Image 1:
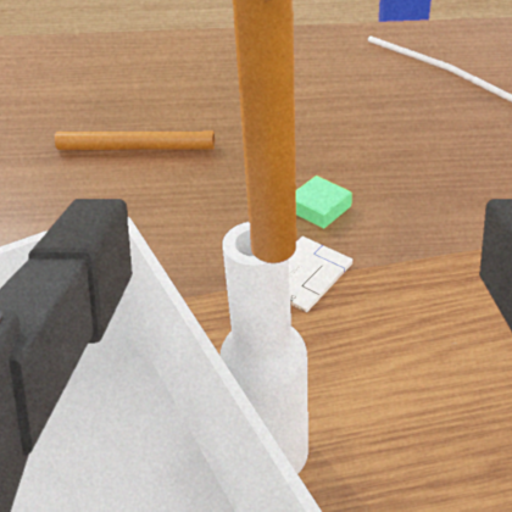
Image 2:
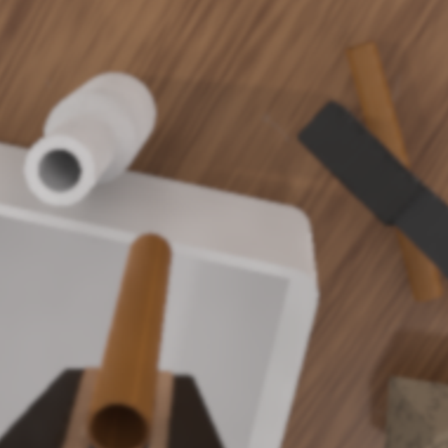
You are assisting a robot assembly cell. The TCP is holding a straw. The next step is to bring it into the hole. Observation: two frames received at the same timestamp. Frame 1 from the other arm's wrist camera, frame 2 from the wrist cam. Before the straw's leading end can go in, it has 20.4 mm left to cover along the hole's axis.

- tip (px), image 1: x=273, y=246
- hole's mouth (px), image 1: x=255, y=242
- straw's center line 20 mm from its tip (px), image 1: x=270, y=164
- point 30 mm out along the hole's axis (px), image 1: x=248, y=133
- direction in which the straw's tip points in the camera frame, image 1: [0.02, 0.74, 0.67]
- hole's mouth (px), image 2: x=59, y=170
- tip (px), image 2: x=150, y=253
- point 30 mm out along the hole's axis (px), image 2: x=29, y=202
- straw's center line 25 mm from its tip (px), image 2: x=142, y=297
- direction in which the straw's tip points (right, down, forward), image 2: [0.03, -0.28, 0.96]
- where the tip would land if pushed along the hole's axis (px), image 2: x=160, y=228
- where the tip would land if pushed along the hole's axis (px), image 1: x=277, y=320
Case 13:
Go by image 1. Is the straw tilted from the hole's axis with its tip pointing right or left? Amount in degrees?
0°
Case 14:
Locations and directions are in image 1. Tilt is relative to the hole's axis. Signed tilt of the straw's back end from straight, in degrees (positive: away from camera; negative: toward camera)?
-4°
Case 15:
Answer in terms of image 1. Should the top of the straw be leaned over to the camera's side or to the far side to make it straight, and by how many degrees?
To the far side, 4 degrees.
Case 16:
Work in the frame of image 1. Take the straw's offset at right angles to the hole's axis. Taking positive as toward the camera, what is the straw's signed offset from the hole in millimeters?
+24.6 mm
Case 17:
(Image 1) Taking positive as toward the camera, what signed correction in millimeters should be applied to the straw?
-24.6 mm
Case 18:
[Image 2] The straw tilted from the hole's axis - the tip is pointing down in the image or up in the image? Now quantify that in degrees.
2° up
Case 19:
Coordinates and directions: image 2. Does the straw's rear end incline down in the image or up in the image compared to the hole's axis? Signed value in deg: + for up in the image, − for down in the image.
-2
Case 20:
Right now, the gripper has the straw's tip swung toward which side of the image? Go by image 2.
Left
